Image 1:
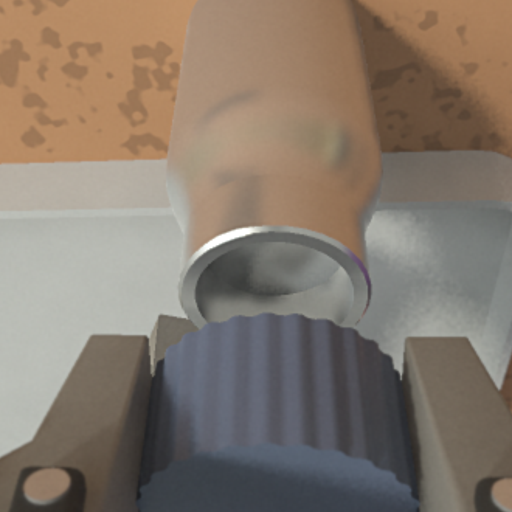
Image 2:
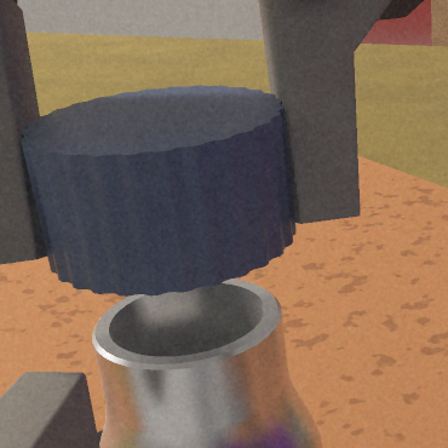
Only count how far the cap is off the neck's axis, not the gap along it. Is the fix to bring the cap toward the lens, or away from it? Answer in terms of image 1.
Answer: Toward the lens, 3.9 mm.

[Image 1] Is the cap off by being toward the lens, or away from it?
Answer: Away from the lens, 3.9 mm.
